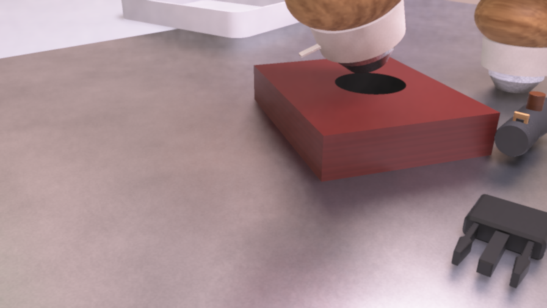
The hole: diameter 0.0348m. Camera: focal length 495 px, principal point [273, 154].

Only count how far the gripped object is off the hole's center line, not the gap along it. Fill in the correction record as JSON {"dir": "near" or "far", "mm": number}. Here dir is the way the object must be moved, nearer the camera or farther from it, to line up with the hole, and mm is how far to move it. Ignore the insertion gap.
{"dir": "near", "mm": 4}

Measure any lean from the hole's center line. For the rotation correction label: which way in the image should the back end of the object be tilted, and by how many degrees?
Right, 16°

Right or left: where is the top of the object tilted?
left

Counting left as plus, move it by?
-2 mm

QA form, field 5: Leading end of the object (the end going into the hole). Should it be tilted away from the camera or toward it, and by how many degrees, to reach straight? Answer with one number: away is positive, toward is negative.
-17°

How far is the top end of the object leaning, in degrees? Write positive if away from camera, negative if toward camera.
-17°

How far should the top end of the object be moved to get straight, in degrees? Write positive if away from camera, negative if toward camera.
+17°
